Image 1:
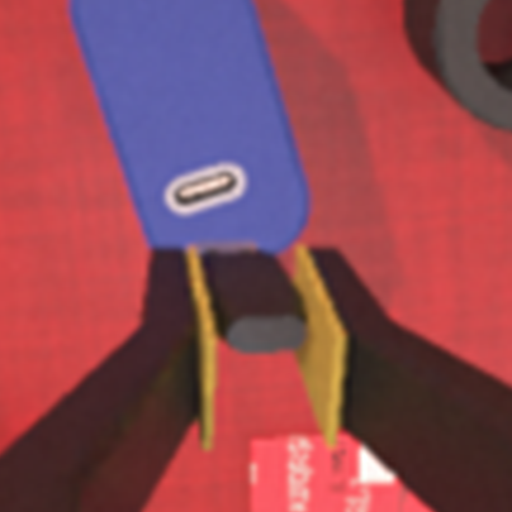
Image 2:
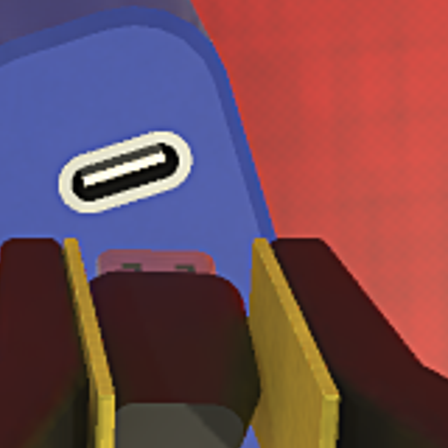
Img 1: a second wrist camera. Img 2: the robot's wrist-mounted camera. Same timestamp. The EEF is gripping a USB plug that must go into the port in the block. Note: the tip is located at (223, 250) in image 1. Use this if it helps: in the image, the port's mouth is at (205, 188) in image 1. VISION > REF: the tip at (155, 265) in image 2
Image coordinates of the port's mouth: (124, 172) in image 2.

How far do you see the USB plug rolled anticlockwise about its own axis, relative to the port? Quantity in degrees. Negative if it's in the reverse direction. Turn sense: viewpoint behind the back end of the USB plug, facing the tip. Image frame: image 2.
-19
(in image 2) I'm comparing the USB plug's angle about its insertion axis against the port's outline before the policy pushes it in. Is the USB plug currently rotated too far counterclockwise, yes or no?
No.
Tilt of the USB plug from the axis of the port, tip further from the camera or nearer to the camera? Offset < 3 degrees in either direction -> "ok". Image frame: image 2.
ok
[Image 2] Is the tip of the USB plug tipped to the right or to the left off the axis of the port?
Right
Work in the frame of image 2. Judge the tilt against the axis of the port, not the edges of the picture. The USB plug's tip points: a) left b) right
b
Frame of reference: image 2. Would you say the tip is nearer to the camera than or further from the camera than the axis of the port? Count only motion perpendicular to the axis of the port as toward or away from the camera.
Nearer
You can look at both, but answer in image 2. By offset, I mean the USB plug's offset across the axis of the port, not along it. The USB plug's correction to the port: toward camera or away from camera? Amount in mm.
Away from camera, 1 mm.
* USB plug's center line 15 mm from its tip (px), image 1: (247, 296)
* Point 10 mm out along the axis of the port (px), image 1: (212, 213)
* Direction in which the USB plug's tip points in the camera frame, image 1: [-0.07, -0.30, 0.95]
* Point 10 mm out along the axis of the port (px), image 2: (138, 215)
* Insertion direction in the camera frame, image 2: [0.00, -0.32, 0.95]
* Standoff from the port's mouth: 22 mm
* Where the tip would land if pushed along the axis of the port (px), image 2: (123, 165)
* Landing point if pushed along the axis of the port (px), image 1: (206, 192)
